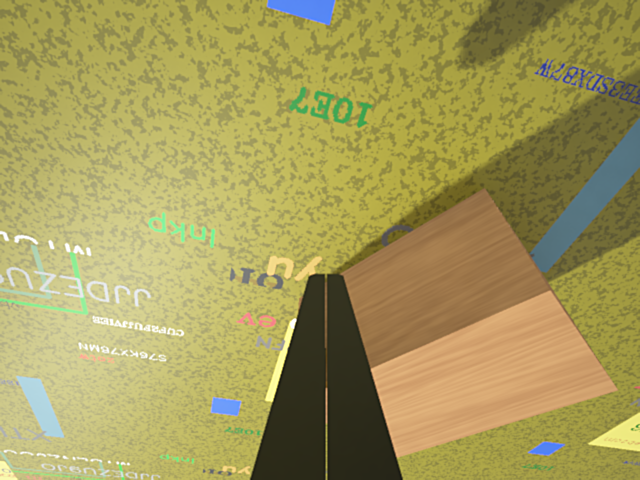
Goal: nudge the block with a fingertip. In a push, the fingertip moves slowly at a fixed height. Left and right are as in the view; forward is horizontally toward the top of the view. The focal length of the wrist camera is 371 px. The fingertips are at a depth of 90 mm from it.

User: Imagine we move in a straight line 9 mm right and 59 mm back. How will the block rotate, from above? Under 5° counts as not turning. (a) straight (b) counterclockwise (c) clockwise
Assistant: b
